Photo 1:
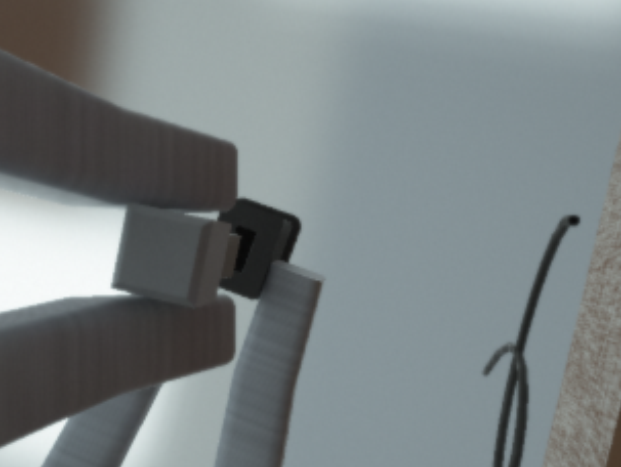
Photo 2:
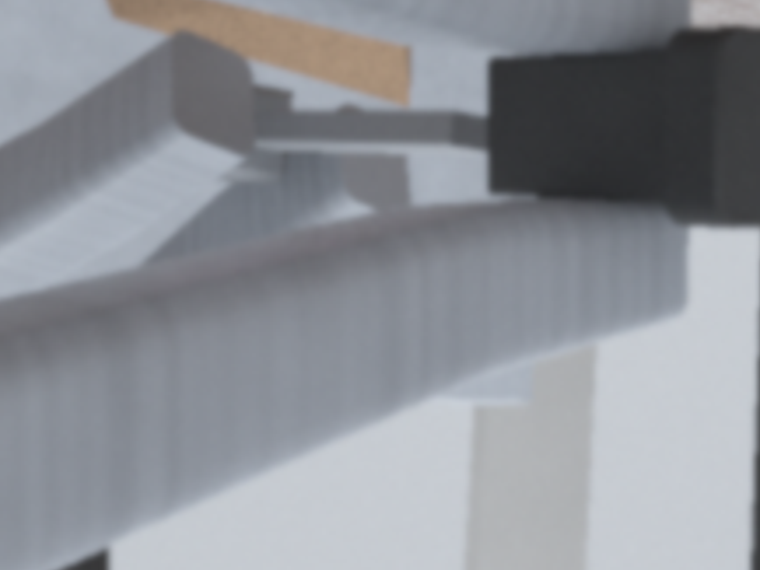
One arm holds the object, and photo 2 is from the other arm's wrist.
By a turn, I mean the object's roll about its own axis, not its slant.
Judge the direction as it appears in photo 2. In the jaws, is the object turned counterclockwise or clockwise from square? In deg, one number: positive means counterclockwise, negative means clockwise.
11
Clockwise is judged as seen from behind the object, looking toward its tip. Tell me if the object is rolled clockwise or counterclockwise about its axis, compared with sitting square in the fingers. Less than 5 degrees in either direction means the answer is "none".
Clockwise
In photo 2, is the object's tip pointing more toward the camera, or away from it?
Toward
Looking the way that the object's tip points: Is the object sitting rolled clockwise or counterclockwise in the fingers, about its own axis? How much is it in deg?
11 degrees clockwise
